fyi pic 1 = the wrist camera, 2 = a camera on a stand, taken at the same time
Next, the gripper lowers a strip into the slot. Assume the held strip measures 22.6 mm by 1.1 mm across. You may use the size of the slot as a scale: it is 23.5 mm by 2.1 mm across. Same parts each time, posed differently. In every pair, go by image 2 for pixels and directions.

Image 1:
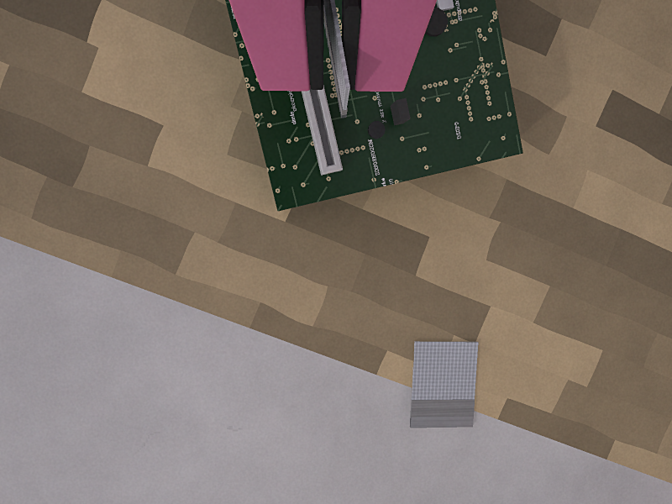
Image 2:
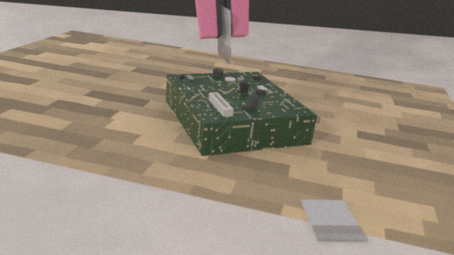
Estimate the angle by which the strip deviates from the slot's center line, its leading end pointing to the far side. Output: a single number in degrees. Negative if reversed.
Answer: 2

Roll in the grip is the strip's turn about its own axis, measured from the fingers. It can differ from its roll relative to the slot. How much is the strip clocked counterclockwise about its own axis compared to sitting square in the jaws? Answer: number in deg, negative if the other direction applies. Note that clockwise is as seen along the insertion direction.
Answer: 11

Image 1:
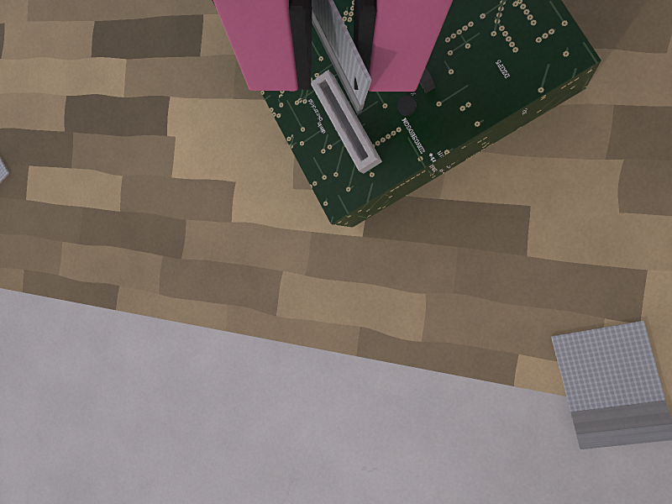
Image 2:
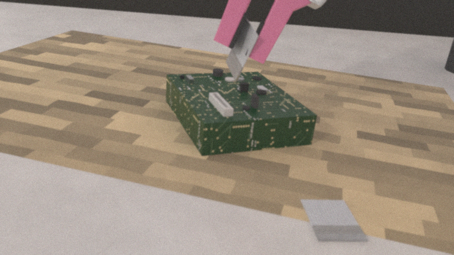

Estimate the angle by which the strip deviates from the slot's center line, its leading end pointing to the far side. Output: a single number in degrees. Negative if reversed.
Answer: 9

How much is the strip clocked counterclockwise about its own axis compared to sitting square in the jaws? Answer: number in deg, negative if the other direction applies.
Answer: 27
